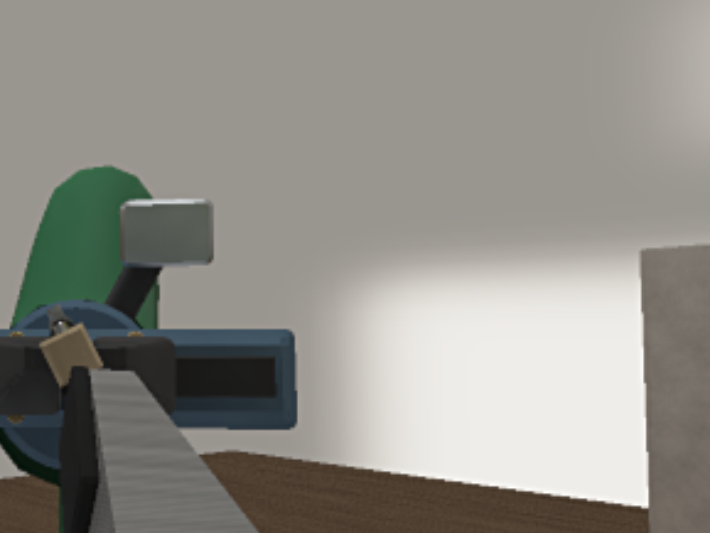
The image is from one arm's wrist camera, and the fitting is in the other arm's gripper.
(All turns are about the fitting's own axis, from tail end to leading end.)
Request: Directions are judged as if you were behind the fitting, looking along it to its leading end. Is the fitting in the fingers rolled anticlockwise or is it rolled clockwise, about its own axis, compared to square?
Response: clockwise

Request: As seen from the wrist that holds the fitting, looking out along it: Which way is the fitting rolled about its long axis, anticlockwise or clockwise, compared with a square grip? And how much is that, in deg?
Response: clockwise, 26 degrees

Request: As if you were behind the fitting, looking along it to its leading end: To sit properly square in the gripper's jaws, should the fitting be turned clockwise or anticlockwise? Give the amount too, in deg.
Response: anticlockwise, 26 degrees
